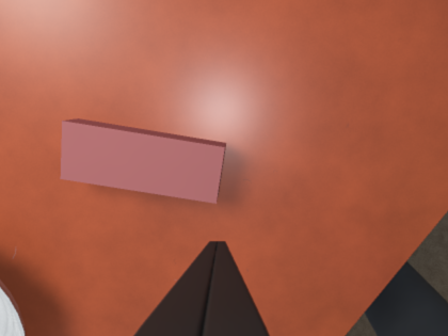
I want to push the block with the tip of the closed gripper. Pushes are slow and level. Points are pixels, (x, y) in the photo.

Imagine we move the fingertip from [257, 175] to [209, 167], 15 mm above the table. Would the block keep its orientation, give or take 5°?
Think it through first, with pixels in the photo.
In the photo, it goes mostly left.
The center of mass is at [146, 160].
The push's line passes through the center of mass.
Pushing left, through the center of mass, slides it with almost no turn.
Answer: Yes.
